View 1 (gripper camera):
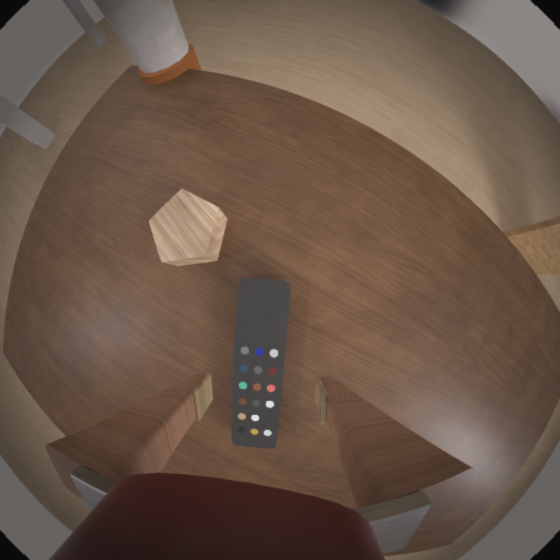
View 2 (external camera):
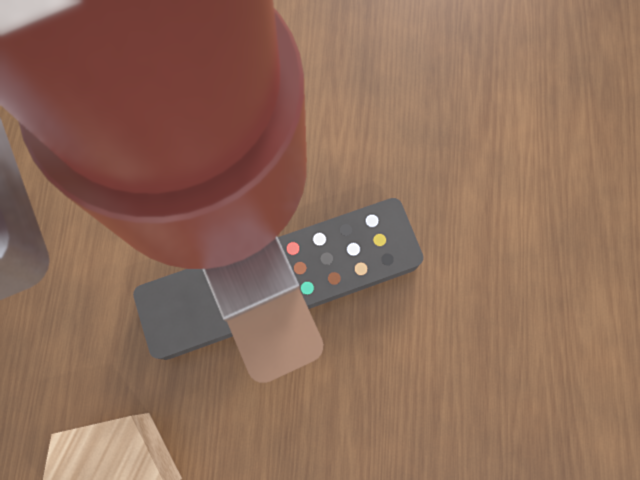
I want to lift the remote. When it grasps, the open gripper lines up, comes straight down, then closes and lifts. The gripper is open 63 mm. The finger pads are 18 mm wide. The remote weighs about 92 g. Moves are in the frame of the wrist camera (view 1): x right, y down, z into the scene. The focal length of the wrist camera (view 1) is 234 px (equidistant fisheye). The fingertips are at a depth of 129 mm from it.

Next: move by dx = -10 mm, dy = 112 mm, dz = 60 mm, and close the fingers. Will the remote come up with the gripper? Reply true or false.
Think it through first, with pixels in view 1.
Open fingertips: (229, 453) and (291, 455)
Their height above the table: 9 mm
Way in: clear.
Between the pads: nothing. They close 8 mm to the side of it.
Answer: false

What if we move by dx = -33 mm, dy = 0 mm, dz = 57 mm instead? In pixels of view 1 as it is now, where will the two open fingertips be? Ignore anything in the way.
(193, 355) and (265, 358)

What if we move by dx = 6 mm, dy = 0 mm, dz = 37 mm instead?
(232, 366) and (315, 366)
